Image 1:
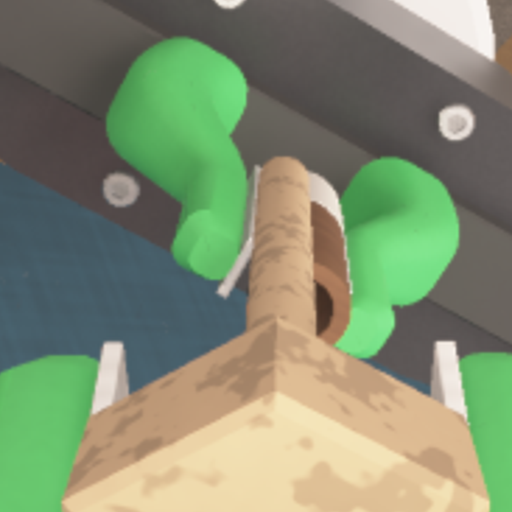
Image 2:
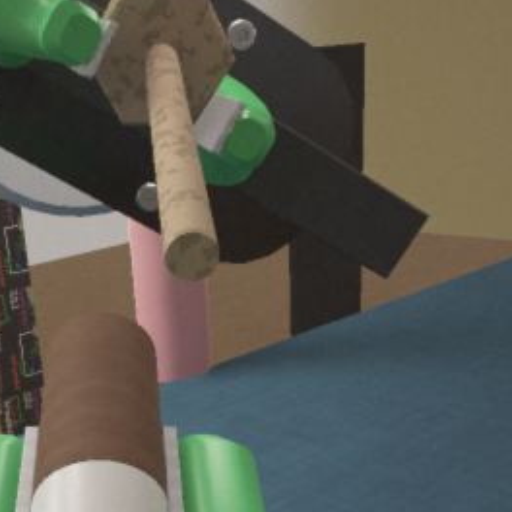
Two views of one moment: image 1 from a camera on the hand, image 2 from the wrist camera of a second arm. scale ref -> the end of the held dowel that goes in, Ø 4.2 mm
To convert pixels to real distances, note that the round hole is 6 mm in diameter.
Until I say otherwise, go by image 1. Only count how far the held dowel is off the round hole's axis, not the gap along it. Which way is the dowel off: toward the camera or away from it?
Toward the camera, 11.8 mm.

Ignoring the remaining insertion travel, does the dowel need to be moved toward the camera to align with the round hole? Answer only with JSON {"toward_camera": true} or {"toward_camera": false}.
{"toward_camera": false}

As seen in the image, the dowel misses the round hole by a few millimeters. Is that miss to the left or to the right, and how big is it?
To the left, 1.3 mm

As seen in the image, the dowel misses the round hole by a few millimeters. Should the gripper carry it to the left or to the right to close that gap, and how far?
To the right, 1.3 mm

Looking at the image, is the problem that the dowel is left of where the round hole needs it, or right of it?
It's left of it.
